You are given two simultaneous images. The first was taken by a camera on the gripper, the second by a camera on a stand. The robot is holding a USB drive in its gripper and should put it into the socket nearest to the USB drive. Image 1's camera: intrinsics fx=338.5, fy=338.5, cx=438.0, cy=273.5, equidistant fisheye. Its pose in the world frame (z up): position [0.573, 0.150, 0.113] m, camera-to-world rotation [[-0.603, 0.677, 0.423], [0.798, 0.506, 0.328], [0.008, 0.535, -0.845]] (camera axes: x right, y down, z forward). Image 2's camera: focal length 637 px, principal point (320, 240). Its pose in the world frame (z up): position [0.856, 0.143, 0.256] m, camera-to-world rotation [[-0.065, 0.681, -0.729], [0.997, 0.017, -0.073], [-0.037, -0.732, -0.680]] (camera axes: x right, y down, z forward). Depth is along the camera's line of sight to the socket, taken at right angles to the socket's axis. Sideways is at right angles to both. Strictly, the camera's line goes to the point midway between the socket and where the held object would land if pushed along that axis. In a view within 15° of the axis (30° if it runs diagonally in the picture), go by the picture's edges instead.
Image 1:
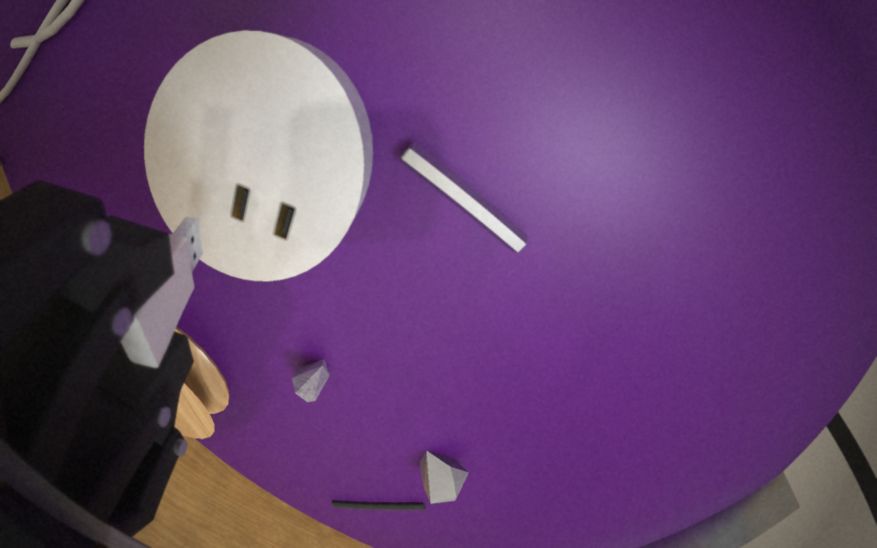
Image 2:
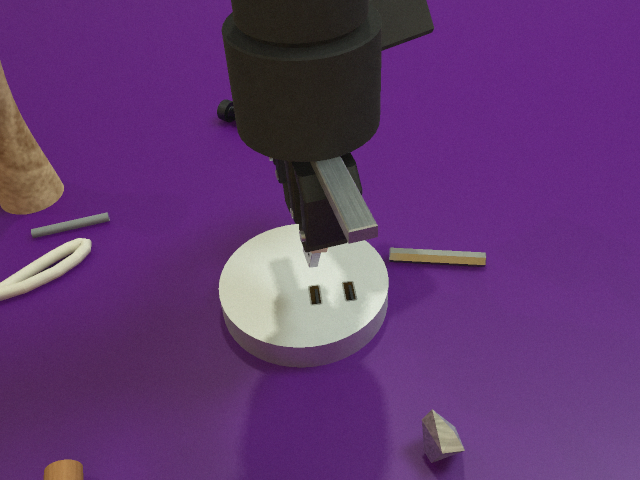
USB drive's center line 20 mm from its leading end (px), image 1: (165, 282)
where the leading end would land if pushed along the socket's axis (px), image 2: (312, 294)
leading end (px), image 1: (194, 235)
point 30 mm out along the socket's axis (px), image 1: (189, 244)
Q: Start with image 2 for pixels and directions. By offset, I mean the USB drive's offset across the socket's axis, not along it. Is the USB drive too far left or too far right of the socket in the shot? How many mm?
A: Left, 1.4 mm
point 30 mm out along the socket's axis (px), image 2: (312, 252)
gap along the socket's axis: 25.9 mm
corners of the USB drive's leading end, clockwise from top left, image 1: (185, 215), (199, 217), (203, 253), (189, 251)
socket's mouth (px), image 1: (240, 203)
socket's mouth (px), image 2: (315, 294)
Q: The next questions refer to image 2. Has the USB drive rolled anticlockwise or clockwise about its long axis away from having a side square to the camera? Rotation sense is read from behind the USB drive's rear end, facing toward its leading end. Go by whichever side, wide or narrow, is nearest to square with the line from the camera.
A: anticlockwise
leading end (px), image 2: (310, 258)
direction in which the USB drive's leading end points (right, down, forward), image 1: [-0.17, -0.63, 0.76]
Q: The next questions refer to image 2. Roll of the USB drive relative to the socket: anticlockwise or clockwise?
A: anticlockwise
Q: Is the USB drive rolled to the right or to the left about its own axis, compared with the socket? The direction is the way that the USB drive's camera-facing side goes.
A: right
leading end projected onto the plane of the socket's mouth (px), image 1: (237, 201)
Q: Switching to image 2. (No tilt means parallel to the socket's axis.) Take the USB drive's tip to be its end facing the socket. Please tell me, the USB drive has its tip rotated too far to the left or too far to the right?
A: Too far to the left.
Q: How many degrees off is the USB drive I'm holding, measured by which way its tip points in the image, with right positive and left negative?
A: -12°
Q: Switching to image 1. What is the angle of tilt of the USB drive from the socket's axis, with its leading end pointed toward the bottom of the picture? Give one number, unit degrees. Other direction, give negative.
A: -11
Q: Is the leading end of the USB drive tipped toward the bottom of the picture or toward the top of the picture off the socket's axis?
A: up
